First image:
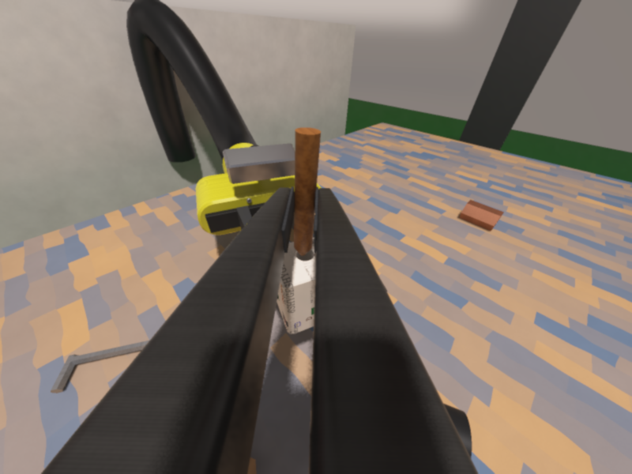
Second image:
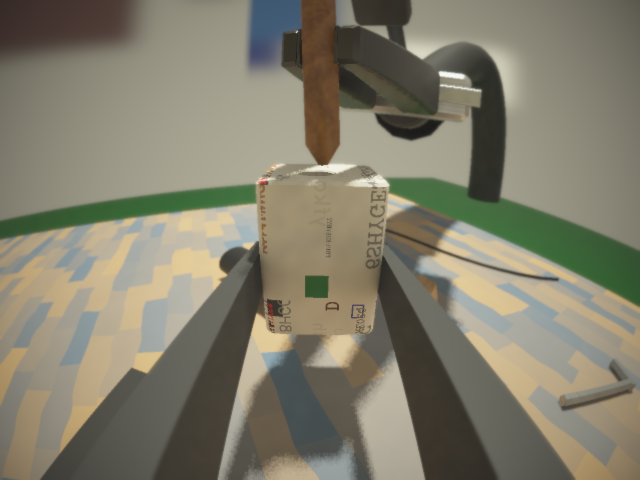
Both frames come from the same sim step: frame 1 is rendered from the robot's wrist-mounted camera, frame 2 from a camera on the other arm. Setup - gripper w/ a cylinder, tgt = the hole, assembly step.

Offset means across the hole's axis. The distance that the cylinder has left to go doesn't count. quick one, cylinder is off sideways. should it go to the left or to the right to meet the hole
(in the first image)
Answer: to the right
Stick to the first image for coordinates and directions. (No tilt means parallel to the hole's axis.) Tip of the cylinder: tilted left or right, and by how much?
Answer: Left by 3°
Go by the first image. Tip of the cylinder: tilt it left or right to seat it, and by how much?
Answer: Right by 3°
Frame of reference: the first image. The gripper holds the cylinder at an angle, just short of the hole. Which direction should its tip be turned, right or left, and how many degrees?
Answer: Right, 3 degrees
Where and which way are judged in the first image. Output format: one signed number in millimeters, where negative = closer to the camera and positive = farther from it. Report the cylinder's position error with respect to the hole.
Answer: -2
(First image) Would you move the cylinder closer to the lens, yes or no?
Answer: No
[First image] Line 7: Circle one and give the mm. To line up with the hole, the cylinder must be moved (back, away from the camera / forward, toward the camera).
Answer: Back, away from the camera, 2 mm
